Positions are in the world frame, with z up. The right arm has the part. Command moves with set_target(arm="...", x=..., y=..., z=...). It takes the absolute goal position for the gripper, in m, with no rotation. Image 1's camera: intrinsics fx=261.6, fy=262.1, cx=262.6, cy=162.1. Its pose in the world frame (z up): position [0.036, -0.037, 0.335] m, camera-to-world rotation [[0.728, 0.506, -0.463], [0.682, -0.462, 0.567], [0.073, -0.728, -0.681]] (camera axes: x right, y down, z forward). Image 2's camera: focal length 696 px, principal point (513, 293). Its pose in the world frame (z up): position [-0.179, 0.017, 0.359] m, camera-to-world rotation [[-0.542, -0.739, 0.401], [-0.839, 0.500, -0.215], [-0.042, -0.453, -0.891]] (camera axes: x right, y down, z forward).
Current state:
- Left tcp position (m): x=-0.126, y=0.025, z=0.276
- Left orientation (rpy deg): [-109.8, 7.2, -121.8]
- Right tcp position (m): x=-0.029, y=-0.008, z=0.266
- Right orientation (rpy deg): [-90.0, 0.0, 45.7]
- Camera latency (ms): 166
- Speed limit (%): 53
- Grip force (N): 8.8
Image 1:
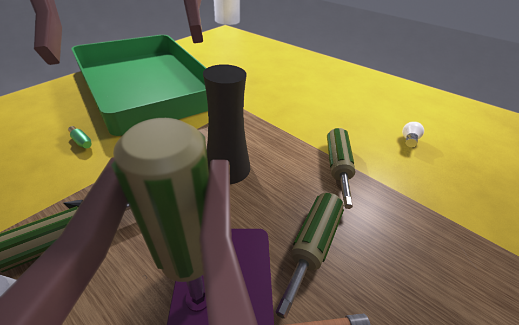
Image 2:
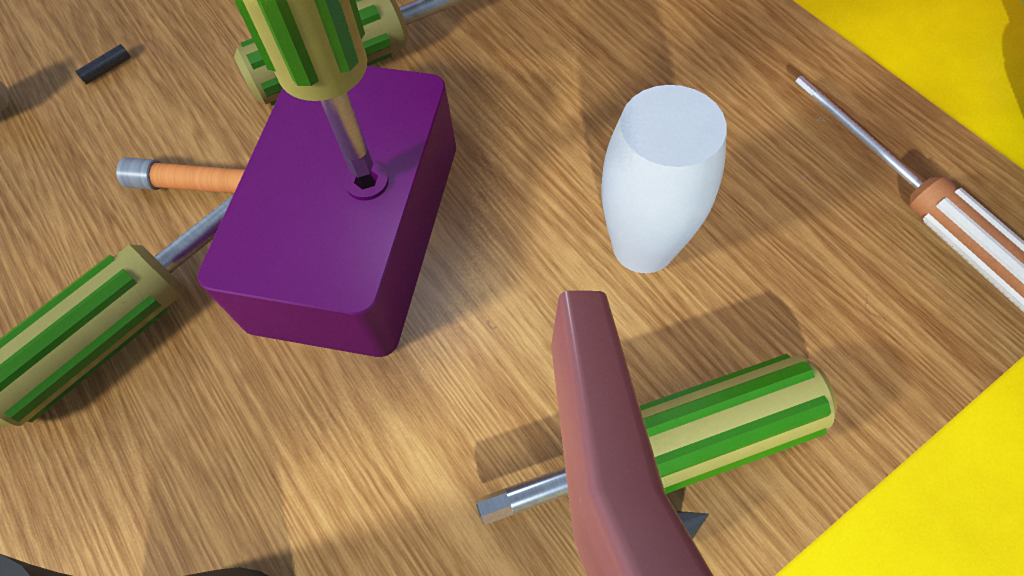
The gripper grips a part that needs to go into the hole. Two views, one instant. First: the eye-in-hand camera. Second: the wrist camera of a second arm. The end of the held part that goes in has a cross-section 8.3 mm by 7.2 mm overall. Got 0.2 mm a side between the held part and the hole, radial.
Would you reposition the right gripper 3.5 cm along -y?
set_target(arm="right", x=-0.029, y=-0.043, z=0.266)
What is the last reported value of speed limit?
53%
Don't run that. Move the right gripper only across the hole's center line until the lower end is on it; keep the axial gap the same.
set_target(arm="right", x=-0.029, y=-0.008, z=0.266)
